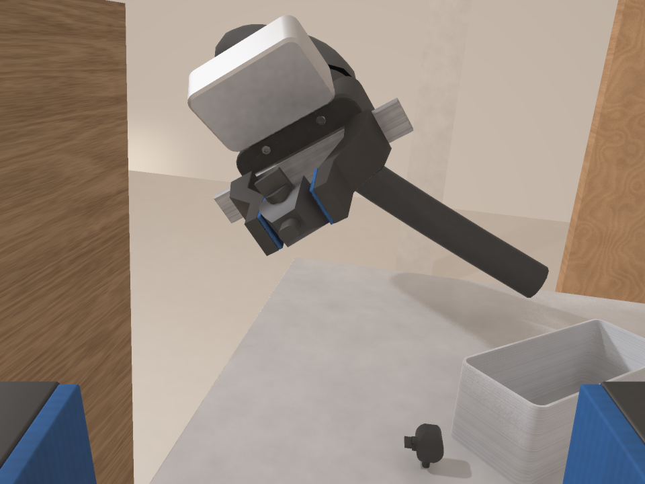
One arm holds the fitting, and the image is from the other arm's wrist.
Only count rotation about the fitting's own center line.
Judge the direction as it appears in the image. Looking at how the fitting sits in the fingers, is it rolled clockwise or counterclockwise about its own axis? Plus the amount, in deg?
counterclockwise, 5 deg

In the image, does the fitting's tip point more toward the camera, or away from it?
toward
